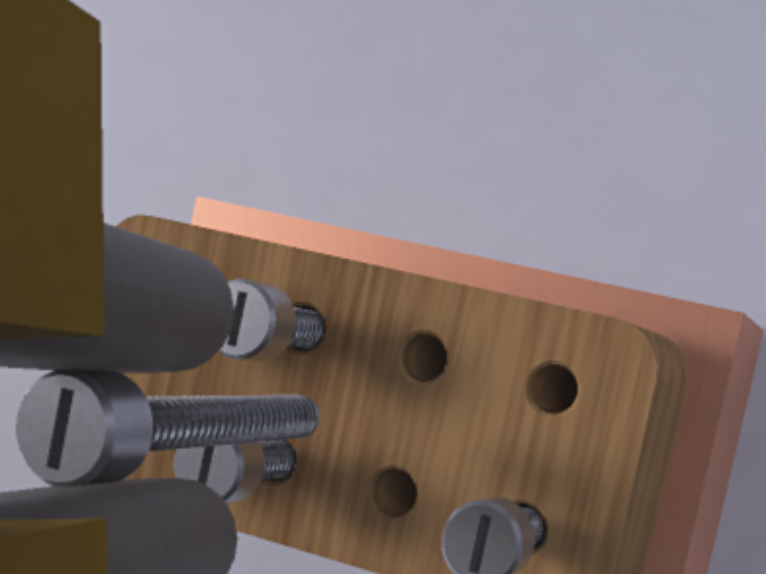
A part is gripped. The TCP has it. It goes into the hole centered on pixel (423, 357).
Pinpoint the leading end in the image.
(301, 416)

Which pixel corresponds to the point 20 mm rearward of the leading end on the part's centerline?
(203, 421)

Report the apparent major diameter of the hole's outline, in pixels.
48

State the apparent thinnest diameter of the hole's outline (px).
45

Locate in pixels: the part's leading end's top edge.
(302, 395)

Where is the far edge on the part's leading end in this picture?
(282, 415)

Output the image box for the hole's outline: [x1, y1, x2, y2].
[400, 333, 445, 381]

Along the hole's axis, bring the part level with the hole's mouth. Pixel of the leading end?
(364, 415)

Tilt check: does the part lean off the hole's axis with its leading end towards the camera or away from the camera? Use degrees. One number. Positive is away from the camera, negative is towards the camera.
0

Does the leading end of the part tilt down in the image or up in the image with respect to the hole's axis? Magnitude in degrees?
1° up

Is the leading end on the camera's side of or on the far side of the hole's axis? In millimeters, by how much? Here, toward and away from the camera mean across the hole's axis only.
9 mm to the far side
